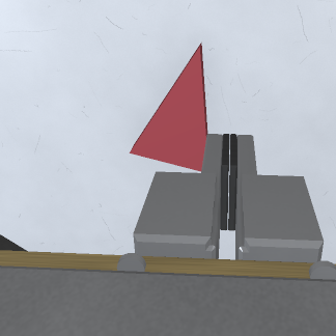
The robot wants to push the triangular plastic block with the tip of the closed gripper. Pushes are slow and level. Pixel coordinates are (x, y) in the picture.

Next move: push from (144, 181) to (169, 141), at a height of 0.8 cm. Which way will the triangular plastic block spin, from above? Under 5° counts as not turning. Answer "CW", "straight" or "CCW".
straight
